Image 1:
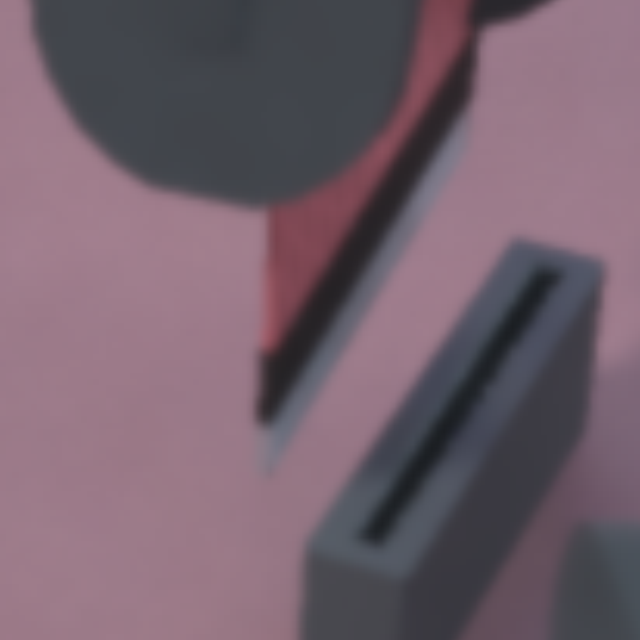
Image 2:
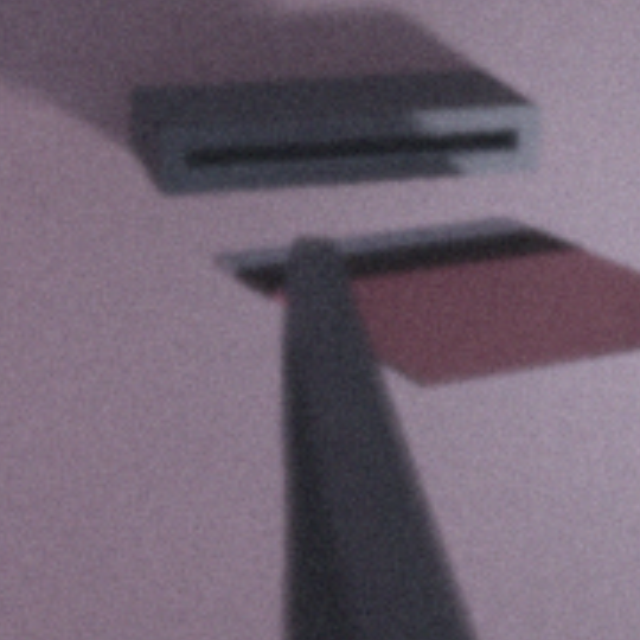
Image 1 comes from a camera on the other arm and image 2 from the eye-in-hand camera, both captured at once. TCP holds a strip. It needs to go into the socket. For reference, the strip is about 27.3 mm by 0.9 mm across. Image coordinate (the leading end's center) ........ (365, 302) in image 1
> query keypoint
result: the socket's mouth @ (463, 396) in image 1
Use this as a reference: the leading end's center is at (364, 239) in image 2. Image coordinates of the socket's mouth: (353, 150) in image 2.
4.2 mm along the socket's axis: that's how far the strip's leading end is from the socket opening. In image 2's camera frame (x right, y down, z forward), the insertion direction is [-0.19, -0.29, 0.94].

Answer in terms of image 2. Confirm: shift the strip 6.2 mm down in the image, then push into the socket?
Not yet. That move goes the wrong way. Swing the strip's rear end 12.1 degrees left and 4.5 degrees down in the image, pivoting on its leading end. Move the strip 6.2 mm up in the image. Then push it straight in.

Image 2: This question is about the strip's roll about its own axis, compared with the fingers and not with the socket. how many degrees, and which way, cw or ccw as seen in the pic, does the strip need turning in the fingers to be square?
1.9° cw

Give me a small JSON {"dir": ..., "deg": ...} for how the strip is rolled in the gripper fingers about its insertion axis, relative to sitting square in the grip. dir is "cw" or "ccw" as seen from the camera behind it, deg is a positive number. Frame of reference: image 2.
{"dir": "ccw", "deg": 1.9}

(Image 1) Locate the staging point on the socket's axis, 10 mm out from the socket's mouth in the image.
(477, 245)

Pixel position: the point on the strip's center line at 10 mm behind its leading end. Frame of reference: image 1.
(375, 175)

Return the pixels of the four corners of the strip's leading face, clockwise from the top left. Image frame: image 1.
(453, 144), (467, 149), (270, 474), (255, 468)

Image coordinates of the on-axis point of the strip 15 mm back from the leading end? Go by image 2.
(472, 291)

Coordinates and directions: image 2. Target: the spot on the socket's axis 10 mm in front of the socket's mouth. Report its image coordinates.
(396, 189)

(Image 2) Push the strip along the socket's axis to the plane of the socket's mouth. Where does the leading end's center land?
(347, 222)

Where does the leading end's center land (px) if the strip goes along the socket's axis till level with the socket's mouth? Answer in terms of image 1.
(361, 363)
